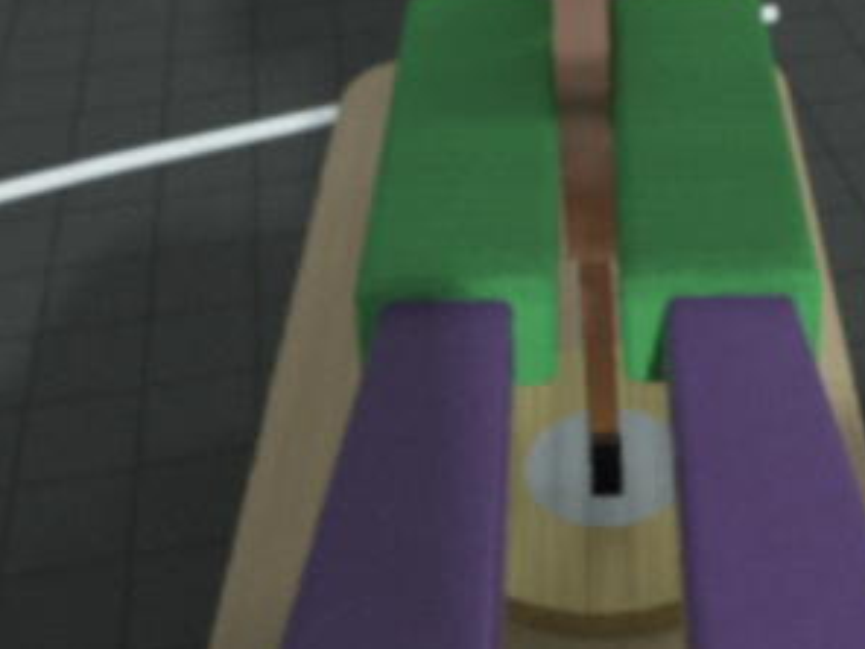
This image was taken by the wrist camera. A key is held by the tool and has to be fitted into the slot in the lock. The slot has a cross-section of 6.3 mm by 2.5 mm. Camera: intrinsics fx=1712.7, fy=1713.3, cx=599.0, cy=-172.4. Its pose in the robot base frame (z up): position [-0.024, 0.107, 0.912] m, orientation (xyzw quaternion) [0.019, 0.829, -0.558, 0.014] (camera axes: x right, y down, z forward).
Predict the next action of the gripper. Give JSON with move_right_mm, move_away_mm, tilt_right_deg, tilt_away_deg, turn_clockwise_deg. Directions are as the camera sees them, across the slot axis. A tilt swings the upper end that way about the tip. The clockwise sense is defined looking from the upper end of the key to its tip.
{"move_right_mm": 0.0, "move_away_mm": -0.1, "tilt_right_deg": 0, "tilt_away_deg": 0, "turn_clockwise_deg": 0}
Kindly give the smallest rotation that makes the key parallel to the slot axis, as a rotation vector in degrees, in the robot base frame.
[0, 0, 0]
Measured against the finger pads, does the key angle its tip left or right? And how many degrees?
Right, 2°
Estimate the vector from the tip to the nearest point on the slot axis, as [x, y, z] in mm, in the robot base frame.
[0.0, 0.1, 0.0]
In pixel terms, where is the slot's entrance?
(606,465)
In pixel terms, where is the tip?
(604,435)
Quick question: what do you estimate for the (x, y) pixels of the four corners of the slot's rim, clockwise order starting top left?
(589,436), (622,434), (624,496), (590,498)
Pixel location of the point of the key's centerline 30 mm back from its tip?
(585,78)
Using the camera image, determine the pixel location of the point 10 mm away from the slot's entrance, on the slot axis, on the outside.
(600,356)
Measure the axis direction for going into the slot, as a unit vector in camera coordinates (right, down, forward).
[0.05, 0.93, 0.38]
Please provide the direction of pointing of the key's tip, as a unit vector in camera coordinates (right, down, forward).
[0.04, 0.93, 0.37]
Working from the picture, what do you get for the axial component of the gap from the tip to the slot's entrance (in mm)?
2.8 mm
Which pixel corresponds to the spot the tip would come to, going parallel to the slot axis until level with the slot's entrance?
(606,465)
